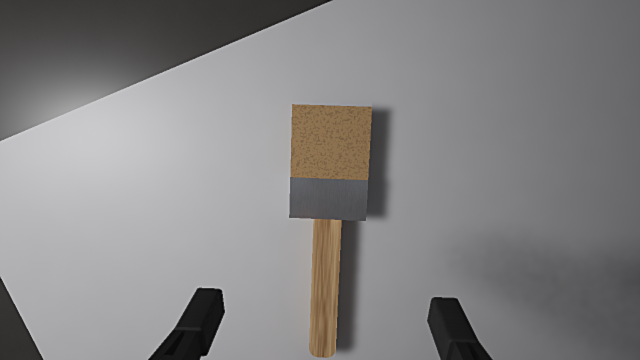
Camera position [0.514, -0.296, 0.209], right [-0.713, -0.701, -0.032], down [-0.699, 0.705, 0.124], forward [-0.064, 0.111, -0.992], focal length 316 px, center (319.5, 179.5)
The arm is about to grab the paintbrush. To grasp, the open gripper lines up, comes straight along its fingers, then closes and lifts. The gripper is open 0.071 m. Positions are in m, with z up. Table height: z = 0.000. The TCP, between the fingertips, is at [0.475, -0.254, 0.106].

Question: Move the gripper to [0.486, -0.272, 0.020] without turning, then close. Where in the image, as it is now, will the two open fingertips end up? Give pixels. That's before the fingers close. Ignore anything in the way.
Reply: [277, 199] and [394, 202]

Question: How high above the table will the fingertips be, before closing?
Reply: 0.020 m

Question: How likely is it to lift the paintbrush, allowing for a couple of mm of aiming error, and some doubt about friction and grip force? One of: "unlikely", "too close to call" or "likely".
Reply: unlikely

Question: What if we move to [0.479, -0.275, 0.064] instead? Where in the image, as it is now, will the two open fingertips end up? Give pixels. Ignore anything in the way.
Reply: [276, 223] and [428, 228]

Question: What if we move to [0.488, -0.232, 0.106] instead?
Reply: [154, 317] and [354, 326]

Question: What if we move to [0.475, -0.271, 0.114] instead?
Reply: [250, 279] and [477, 288]

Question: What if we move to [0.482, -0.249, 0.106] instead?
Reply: [200, 298] and [403, 306]

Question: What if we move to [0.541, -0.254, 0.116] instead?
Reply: [55, 172] and [287, 179]

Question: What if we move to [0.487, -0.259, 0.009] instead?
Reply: [264, 209] and [374, 212]

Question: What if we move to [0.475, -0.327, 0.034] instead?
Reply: [355, 147] and [486, 151]
